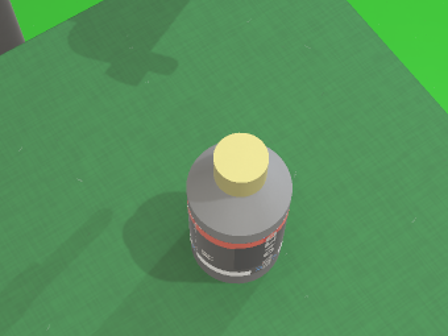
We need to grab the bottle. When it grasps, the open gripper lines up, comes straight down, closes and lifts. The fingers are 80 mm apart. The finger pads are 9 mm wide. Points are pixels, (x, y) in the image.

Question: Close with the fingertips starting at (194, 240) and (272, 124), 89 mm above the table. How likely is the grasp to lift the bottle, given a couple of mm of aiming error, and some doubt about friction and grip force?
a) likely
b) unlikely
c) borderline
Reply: a
